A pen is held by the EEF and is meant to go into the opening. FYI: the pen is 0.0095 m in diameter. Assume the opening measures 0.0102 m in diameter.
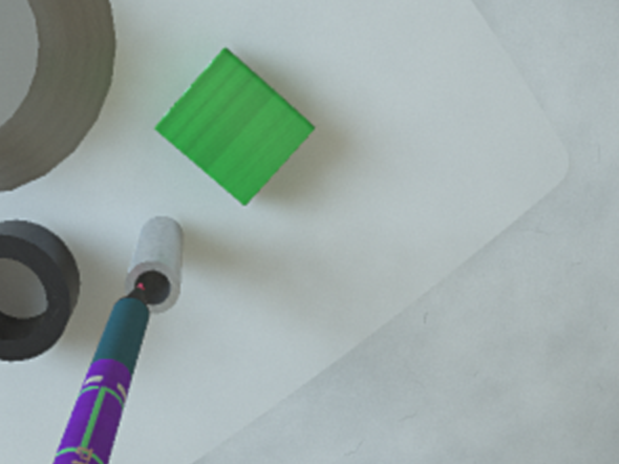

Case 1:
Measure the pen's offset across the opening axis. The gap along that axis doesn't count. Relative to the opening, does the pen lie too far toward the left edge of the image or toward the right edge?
It lies too far toward the left edge.

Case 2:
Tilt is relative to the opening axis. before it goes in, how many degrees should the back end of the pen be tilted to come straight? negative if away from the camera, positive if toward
+7°

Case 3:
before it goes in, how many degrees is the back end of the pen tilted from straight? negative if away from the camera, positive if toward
-7°

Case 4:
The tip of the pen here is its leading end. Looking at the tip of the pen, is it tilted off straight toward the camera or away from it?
Toward

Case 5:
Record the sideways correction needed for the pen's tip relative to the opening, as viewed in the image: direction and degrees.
Left, 3°

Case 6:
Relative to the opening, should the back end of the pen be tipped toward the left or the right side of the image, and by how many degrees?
Toward the right side, 3 degrees

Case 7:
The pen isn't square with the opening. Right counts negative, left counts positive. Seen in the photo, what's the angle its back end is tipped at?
3°

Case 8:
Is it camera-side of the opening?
Yes.

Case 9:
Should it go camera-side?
No.
